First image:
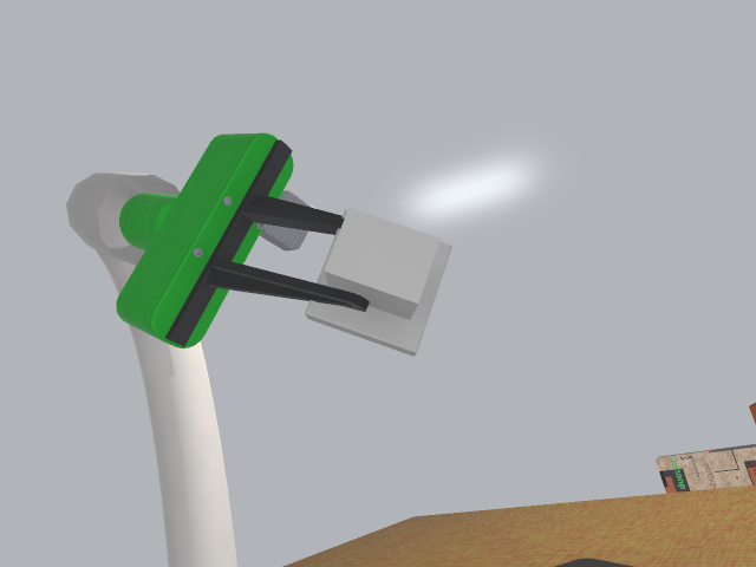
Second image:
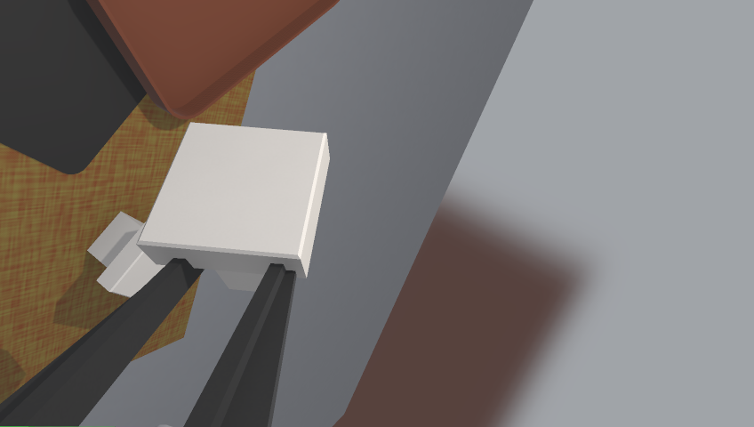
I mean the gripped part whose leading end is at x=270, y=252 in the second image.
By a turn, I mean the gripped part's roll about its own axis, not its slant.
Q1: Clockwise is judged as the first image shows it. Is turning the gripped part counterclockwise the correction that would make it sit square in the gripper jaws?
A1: No

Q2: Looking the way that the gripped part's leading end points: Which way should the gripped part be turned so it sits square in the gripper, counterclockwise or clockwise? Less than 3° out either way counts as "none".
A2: Counterclockwise

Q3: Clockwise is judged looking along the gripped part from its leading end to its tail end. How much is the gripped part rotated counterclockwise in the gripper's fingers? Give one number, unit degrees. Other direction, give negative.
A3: 5

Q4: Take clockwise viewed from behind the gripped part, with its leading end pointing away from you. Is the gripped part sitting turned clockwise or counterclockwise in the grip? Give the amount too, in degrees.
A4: Clockwise, 5°
